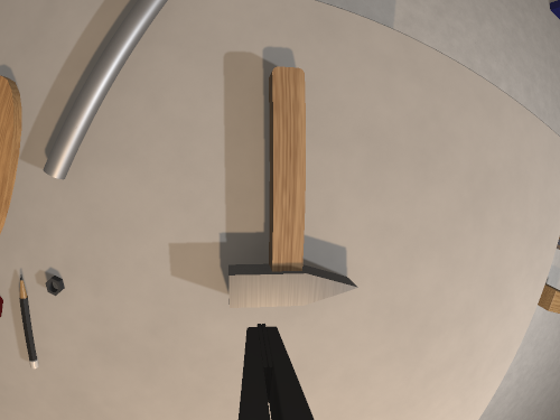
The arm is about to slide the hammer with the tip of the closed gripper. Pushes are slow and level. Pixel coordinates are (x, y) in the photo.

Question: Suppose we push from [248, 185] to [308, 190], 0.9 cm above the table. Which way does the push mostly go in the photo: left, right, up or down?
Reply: right

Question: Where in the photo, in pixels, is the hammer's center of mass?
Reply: [281, 274]

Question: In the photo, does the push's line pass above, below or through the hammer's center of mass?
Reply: Above it

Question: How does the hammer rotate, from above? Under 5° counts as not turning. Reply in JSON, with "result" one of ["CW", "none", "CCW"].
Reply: {"result": "CW"}
